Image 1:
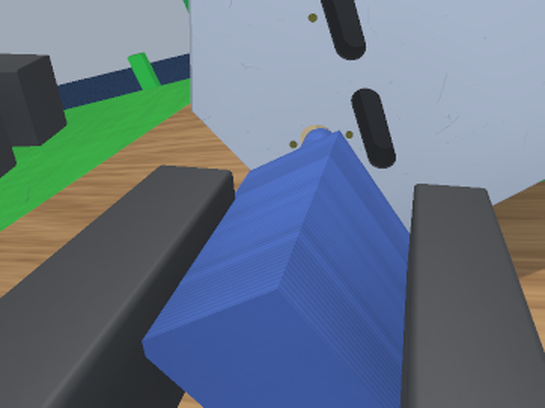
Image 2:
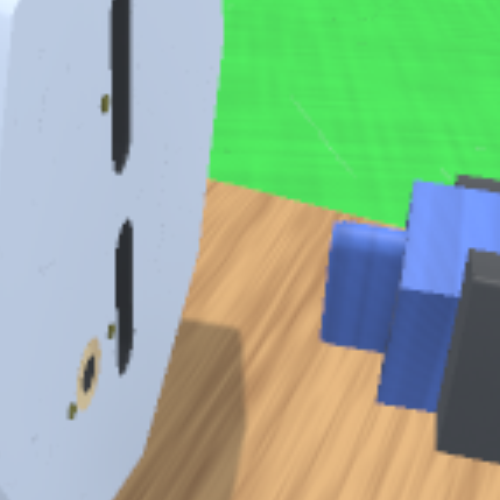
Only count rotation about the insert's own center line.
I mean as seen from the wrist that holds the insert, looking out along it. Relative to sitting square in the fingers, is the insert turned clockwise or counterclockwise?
counterclockwise

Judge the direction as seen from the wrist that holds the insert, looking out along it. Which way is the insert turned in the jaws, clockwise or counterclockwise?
counterclockwise

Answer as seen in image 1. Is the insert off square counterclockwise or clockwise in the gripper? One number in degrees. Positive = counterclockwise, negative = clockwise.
31.7

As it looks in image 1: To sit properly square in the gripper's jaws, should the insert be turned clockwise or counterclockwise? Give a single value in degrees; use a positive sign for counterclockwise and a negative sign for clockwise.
-31.7
